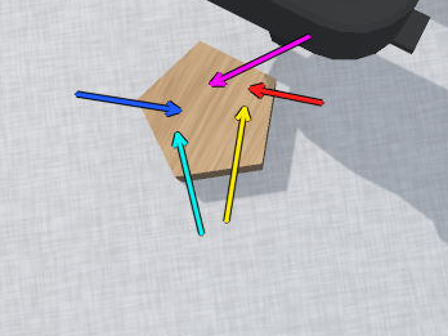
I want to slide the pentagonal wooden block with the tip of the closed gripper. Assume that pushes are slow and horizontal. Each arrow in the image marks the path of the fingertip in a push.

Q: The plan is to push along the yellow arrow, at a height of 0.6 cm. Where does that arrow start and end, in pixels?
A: From [226, 220] to [244, 108]

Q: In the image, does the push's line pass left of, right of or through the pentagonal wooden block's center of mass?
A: Right of it

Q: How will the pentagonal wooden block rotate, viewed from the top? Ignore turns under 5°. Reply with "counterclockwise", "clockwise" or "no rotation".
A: counterclockwise
